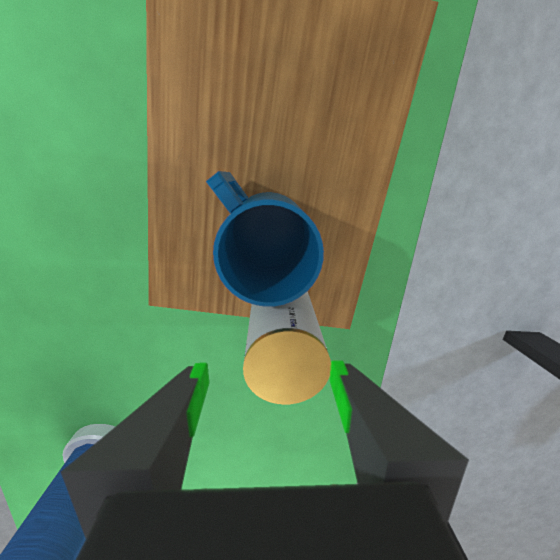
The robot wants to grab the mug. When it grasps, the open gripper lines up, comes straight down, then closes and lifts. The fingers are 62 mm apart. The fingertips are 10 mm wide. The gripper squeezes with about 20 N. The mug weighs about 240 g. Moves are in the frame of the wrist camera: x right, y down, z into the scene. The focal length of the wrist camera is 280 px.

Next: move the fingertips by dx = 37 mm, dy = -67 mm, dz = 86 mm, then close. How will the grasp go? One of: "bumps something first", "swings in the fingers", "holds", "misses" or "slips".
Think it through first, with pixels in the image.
Open fingertips: (281, 255) and (356, 255)
Their height above the table: 74 mm
Way in: clear.
The fingers overlap it by 21 mm from their tips.
Width at the pads: 4 mm
Once gripped, the pads press on it about 10° from head-on.
Weight: about 240 g
Center of mass: (264, 235), 44 mm horizontally from the middle of where it's gripped
The pads can hold that.
Answer: holds

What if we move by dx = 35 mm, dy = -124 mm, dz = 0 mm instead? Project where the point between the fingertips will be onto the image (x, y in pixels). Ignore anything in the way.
(338, 128)

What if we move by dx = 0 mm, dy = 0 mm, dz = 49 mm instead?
(272, 348)
